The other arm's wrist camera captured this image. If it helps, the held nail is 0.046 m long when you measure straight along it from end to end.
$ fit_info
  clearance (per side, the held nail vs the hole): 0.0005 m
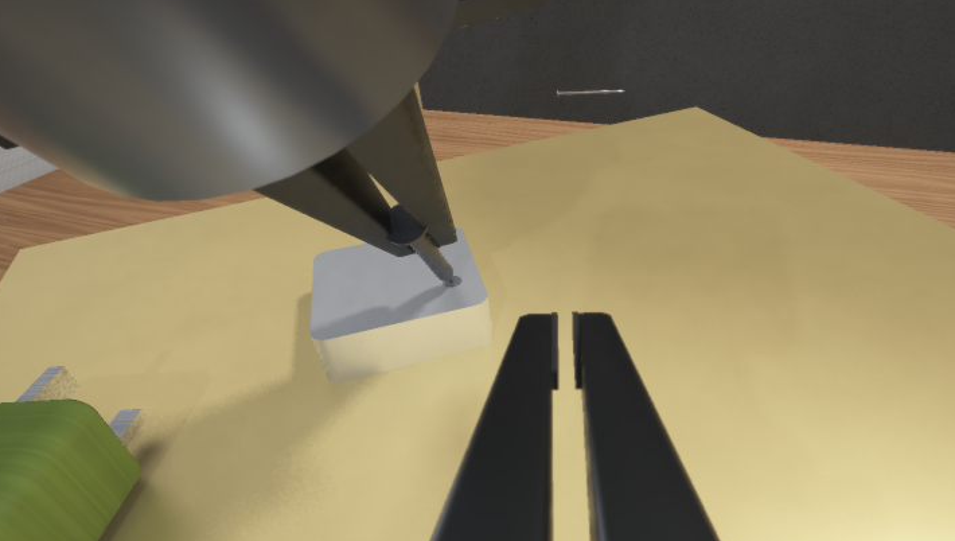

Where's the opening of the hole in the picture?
(452, 281)
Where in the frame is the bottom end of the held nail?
(451, 281)
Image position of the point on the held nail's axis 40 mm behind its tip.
(412, 232)
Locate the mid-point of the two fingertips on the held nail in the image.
(427, 245)
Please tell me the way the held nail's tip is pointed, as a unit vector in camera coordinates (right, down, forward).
[0.10, 0.36, 0.93]
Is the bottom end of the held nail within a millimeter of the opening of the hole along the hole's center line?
yes
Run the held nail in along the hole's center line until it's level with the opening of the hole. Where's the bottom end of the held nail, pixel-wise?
(452, 282)
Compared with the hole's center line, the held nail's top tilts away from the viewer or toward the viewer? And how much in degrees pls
toward, 31°
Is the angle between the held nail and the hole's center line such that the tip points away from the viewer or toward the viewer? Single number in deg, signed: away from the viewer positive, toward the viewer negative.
31
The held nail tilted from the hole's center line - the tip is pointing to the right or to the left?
right
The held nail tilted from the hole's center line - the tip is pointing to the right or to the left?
right
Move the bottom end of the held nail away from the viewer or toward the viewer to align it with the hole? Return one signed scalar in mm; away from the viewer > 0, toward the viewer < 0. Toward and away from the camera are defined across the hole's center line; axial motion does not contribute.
0.6
